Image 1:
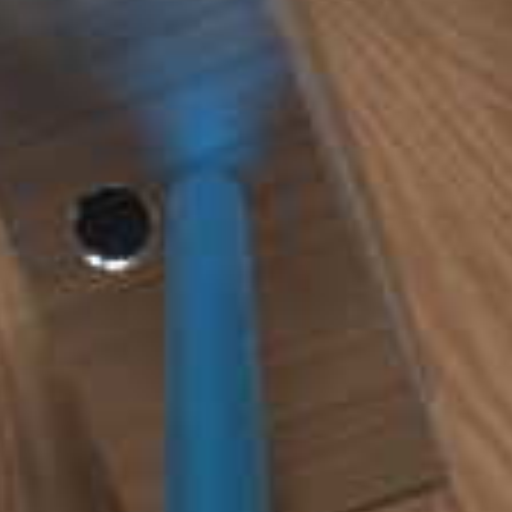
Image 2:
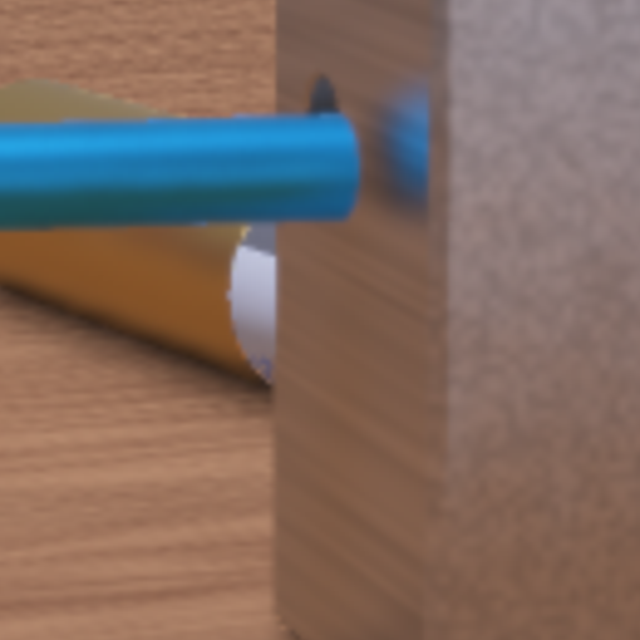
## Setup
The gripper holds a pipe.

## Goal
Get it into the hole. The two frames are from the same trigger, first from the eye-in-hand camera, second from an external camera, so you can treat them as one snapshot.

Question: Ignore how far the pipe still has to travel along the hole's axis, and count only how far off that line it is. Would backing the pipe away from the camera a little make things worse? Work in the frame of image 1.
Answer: No
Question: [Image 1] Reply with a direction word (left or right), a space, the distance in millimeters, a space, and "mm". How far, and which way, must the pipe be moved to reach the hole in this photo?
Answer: left 8 mm
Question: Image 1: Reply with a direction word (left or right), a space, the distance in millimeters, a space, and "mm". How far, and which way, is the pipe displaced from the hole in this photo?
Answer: right 8 mm
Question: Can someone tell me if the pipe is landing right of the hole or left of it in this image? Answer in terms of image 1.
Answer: It's landing right of it.
